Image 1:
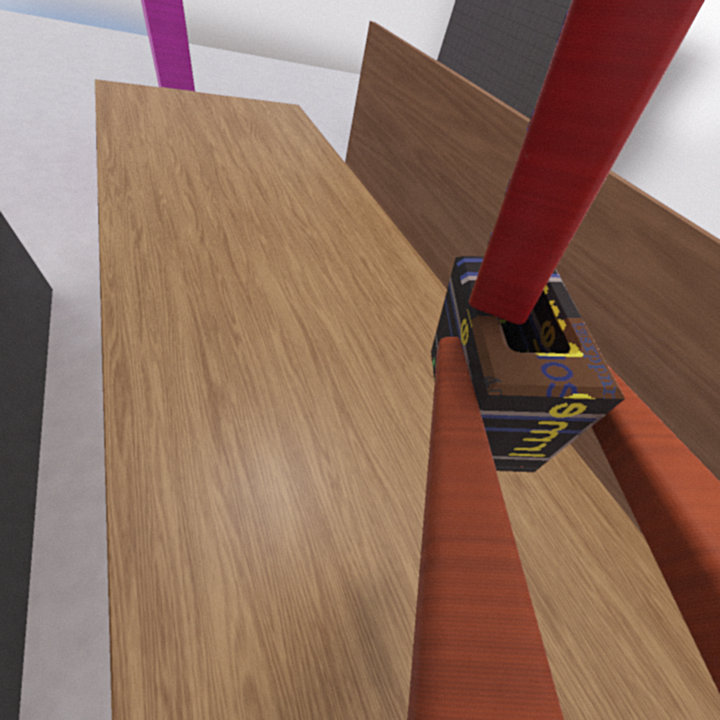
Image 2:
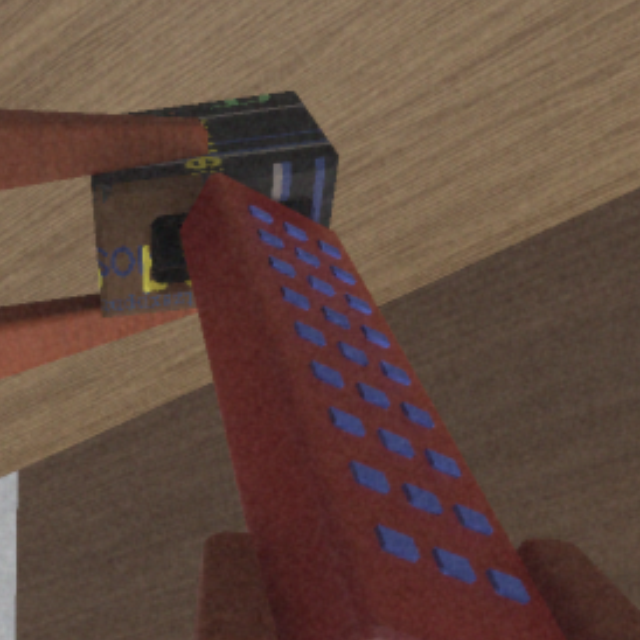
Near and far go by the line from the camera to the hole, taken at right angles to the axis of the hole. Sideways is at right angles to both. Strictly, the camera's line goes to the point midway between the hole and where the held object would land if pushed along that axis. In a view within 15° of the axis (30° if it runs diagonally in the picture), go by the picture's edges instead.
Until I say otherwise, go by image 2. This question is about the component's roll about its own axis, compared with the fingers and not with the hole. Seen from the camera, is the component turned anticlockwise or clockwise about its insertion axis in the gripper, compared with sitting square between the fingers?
Clockwise
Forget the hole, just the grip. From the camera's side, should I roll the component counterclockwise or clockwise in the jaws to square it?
counterclockwise
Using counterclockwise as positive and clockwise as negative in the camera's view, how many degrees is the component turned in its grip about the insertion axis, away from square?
-23°
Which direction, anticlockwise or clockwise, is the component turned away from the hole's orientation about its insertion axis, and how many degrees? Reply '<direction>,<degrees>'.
clockwise,31
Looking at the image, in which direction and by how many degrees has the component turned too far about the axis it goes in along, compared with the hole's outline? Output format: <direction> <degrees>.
clockwise 31
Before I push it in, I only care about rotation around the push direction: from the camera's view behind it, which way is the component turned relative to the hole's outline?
Clockwise
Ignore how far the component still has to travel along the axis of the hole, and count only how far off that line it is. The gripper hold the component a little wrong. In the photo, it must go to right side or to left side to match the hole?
Left side
